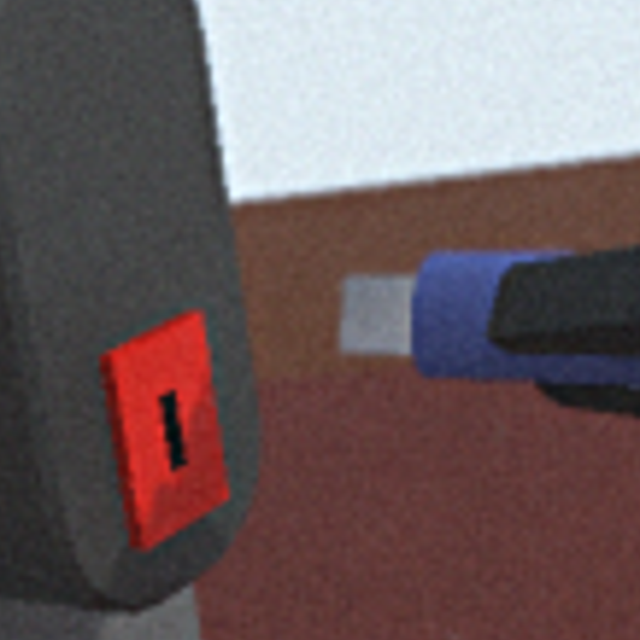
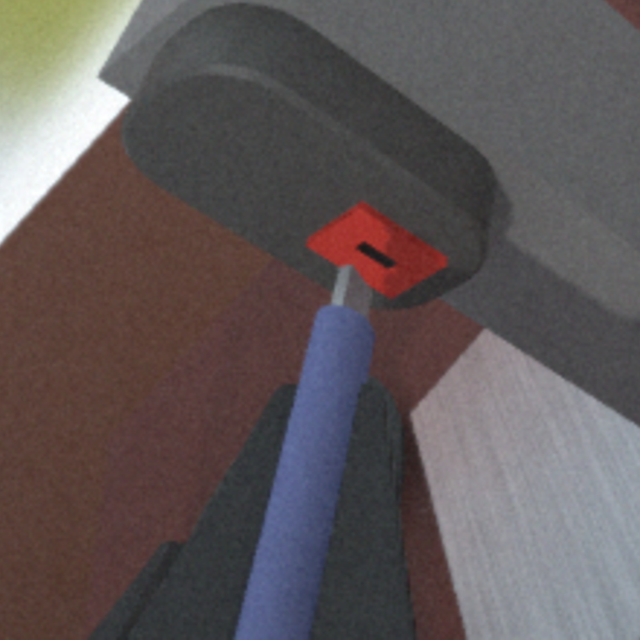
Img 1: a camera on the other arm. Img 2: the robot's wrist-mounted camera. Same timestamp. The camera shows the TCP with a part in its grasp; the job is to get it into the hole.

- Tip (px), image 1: [347, 314]
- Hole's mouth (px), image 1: [173, 430]
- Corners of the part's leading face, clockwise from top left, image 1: [344, 275], [355, 277], [350, 353], [339, 351]
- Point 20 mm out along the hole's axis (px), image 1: [431, 451]
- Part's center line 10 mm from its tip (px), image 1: [484, 317]
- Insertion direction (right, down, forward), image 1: [-0.77, -0.11, 0.63]
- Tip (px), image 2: [356, 278]
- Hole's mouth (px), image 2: [376, 255]
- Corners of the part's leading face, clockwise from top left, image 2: [340, 266], [351, 263], [373, 291], [361, 294]
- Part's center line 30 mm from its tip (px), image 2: [291, 572]
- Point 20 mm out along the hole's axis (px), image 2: [340, 412]
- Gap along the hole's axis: 10.4 mm
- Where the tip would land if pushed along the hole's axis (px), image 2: [374, 203]
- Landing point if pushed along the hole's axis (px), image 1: [219, 310]
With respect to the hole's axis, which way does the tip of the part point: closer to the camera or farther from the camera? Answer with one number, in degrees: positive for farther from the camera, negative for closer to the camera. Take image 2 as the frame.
1.8
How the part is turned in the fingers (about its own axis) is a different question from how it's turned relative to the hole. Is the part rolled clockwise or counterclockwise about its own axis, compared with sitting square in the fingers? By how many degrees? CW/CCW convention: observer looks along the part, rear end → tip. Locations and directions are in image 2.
Counterclockwise, 20.6°
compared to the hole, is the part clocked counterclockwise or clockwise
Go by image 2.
clockwise
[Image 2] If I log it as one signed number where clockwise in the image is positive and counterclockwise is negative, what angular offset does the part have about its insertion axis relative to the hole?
21.8°
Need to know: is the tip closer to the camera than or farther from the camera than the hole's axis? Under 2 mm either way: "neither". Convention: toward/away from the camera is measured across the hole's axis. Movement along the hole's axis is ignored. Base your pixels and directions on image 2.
Closer
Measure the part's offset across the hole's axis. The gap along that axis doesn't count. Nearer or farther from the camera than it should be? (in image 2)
nearer
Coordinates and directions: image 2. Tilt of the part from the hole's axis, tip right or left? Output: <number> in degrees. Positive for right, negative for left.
-0.8
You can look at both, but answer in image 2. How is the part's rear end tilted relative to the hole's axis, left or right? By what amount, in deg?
Right, 0.8°
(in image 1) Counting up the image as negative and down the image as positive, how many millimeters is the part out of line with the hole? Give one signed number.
-8.4 mm
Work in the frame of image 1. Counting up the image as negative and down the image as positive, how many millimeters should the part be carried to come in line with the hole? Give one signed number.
+8.4 mm
